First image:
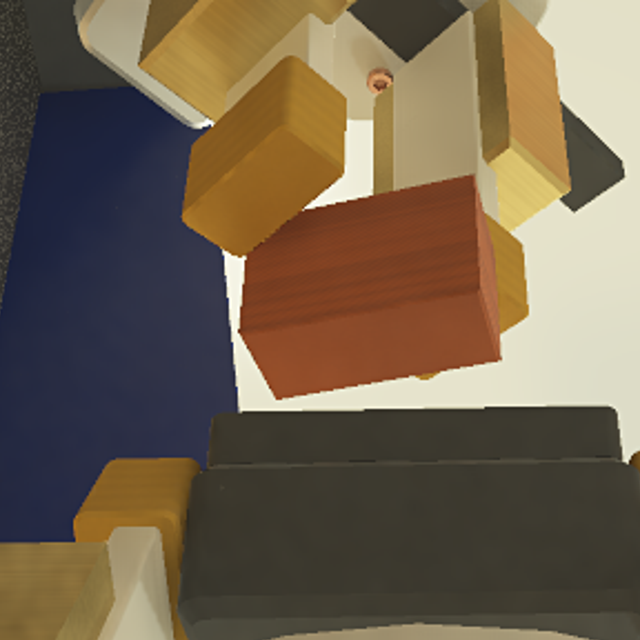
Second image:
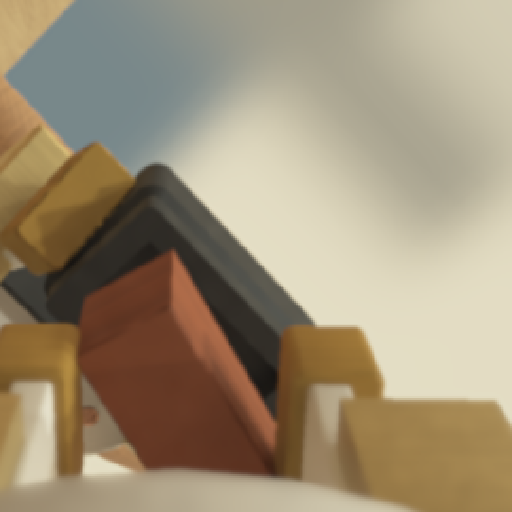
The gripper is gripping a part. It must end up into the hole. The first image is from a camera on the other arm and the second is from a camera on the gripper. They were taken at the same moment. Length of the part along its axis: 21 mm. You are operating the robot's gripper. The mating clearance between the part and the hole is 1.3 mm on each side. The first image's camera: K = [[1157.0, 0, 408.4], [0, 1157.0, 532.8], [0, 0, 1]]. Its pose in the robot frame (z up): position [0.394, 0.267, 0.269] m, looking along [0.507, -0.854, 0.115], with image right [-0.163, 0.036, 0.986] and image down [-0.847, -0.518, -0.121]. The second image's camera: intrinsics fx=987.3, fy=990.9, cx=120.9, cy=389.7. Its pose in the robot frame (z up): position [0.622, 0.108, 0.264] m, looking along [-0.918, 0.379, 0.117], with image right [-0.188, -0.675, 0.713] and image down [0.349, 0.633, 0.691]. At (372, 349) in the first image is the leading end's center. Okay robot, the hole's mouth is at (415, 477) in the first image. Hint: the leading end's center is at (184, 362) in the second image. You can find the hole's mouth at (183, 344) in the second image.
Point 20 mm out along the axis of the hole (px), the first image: (412, 340)
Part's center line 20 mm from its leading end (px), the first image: (373, 238)
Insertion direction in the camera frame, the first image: [0.01, 0.86, -0.52]
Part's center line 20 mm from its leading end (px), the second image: (184, 429)
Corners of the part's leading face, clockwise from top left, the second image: (90, 297), (171, 252), (273, 425), (195, 462)
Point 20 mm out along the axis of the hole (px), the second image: (180, 399)
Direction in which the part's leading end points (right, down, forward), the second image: [0.06, -0.44, 0.90]
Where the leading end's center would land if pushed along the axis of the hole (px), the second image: (187, 301)
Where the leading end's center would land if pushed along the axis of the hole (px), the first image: (371, 504)
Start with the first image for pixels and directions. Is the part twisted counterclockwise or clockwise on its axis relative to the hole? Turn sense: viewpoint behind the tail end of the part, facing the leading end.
Clockwise
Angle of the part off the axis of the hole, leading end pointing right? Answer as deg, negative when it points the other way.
0
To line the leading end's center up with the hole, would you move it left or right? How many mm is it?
Right, 5.1 mm
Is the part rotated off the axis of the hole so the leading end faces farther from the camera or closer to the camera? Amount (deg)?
Closer, 1°
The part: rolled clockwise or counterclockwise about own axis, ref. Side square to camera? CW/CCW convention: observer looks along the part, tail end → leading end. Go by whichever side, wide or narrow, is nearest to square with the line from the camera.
Clockwise
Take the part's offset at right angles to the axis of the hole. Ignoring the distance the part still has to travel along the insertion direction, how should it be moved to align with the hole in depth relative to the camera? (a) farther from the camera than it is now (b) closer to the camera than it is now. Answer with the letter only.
b
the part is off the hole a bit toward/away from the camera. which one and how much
away, 5.7 mm
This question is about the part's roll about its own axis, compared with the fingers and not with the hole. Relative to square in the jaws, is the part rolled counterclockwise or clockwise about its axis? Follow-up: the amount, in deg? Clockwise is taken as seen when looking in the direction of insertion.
Counterclockwise, 30°
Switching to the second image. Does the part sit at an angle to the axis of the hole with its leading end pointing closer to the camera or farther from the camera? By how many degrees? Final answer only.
Farther, 1°
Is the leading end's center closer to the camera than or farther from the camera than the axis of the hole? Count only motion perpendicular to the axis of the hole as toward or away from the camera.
Closer
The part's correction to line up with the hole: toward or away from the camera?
Away
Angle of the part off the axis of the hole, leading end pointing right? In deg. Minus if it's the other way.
-1
